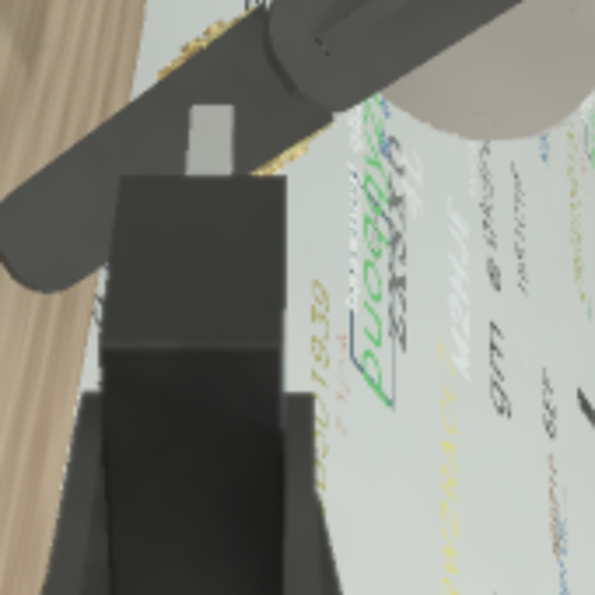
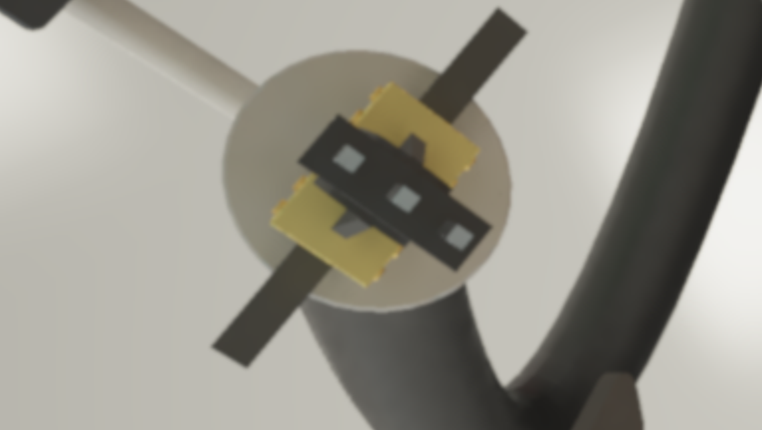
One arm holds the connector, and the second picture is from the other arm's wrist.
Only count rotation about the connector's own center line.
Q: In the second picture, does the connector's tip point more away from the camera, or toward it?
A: Toward
